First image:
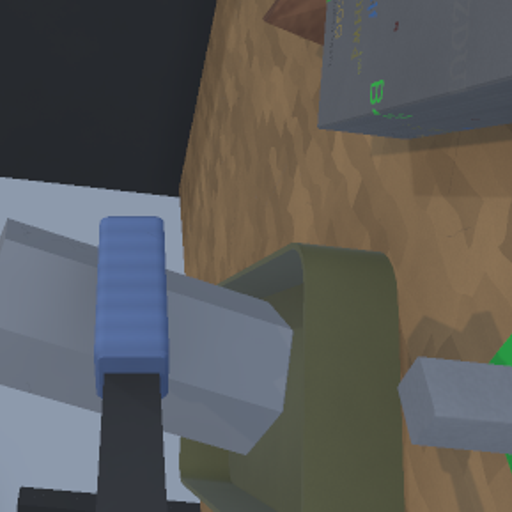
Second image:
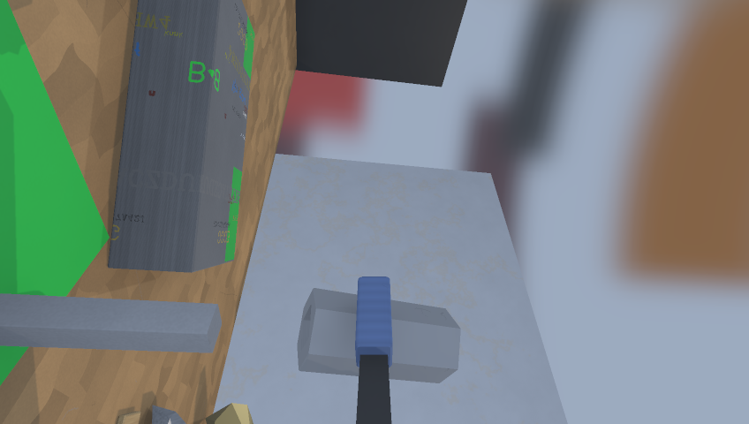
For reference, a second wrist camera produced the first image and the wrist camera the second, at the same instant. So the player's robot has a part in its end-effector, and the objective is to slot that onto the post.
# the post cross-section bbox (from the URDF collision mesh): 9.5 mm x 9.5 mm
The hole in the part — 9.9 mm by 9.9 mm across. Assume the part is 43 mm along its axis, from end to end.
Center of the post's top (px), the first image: (415, 400)
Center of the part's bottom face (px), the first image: (259, 375)
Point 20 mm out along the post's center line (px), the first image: (285, 386)
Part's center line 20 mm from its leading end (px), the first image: (135, 337)
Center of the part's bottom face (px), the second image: (305, 328)
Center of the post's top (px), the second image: (214, 328)
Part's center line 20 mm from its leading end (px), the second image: (373, 336)
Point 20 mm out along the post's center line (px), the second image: (290, 331)
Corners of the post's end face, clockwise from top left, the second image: (217, 302), (222, 323), (212, 354), (206, 333)
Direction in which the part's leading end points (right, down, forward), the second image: [-0.93, -0.21, -0.30]
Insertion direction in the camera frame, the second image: [-0.99, -0.08, -0.11]
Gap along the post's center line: 23.9 mm
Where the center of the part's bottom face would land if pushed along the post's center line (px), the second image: (216, 324)
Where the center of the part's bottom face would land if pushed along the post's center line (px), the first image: (413, 391)

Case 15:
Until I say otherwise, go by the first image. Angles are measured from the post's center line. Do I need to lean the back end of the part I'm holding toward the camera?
No.

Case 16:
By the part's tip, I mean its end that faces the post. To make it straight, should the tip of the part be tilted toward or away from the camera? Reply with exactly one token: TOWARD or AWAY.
TOWARD

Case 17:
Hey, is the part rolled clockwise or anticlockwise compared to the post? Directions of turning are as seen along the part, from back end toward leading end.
Anticlockwise

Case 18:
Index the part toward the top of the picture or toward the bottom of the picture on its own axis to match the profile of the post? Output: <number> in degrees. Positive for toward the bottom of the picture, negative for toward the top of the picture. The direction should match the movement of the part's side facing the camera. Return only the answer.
+6

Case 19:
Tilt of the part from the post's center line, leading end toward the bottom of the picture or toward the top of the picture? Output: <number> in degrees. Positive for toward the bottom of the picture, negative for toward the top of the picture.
+10

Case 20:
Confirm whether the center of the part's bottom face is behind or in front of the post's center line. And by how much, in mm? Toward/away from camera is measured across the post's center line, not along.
0.6 mm behind
